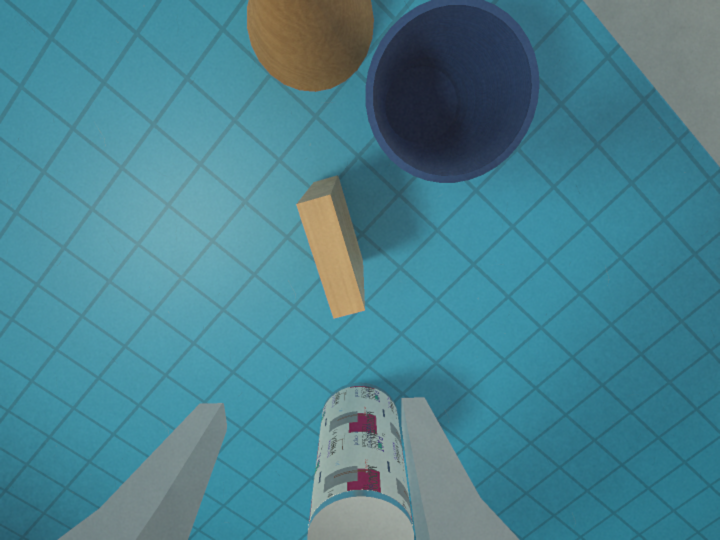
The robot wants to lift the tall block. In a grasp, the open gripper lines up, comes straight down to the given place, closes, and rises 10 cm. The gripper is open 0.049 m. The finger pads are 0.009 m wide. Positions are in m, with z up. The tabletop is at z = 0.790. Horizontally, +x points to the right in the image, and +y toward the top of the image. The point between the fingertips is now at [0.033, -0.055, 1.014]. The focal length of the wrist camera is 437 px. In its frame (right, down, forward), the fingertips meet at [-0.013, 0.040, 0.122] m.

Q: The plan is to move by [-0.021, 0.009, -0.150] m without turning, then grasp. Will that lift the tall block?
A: No.
